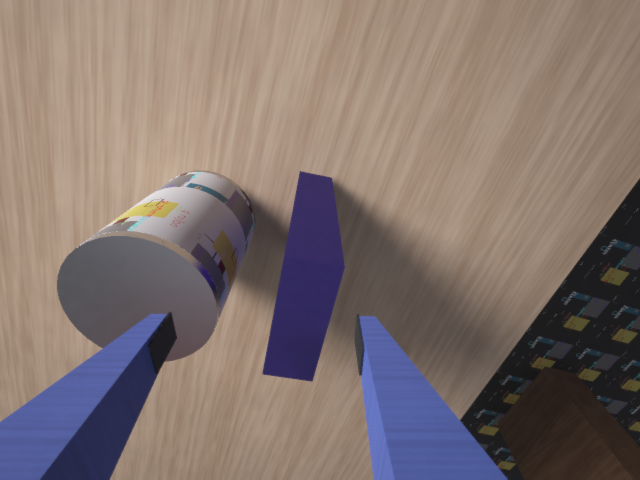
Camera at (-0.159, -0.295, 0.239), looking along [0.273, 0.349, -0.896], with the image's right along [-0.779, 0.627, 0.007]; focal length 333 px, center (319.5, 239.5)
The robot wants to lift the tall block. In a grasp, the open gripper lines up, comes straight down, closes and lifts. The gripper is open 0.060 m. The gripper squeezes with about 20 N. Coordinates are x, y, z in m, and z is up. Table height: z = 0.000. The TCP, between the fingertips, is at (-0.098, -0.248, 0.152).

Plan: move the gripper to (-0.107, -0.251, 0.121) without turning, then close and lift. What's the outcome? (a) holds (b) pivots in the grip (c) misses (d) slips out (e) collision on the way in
a

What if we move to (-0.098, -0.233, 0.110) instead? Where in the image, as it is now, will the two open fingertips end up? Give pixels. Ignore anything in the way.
(234, 282) and (364, 284)

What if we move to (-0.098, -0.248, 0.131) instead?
(195, 287) and (349, 289)

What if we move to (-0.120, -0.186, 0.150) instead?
(339, 390) and (494, 391)

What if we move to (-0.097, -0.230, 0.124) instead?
(230, 308) and (370, 309)

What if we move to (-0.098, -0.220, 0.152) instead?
(235, 372) and (401, 374)

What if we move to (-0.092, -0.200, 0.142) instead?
(263, 385) and (407, 387)

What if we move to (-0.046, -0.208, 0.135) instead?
(181, 407) and (311, 408)

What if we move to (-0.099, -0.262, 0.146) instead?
(151, 284) and (330, 286)
